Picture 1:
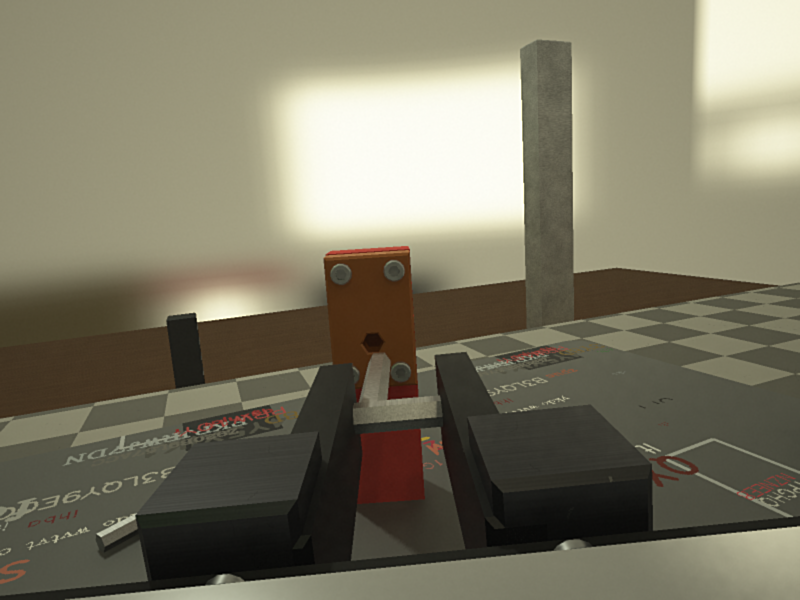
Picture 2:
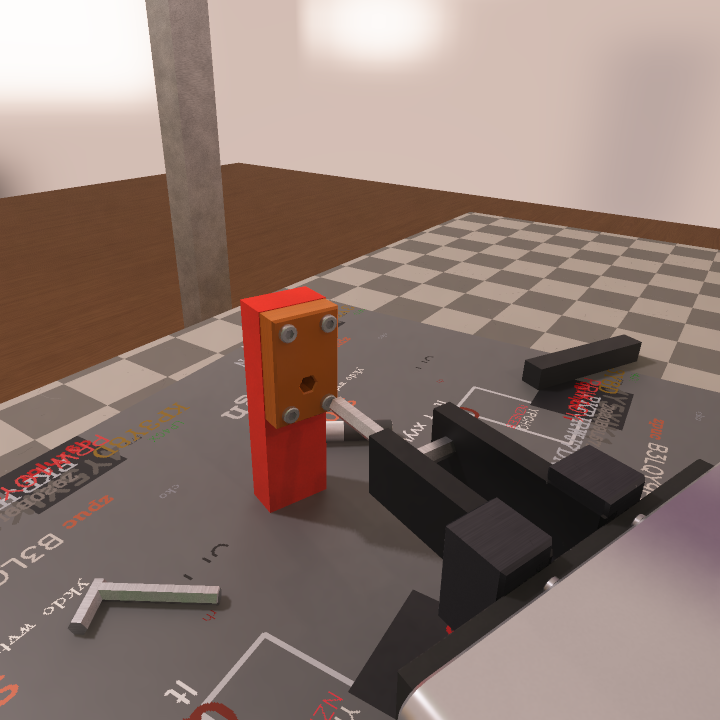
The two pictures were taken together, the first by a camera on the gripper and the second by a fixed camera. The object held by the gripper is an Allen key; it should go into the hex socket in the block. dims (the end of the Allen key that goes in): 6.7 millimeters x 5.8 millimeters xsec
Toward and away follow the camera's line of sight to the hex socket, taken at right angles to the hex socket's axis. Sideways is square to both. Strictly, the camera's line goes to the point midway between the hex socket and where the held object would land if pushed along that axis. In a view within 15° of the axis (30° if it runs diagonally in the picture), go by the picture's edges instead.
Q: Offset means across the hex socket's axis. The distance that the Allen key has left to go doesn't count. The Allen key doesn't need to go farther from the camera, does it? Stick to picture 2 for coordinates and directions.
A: No, it doesn't.
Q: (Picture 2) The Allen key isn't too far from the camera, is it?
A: Yes, it is.
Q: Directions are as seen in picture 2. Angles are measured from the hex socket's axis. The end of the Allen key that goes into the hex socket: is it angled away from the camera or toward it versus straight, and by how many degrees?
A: Away from the camera, 2°
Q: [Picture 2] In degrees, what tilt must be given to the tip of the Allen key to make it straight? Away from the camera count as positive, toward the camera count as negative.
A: -2°
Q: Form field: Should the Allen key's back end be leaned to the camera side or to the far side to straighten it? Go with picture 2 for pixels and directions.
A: The back end should be leaned 2° to the far side.
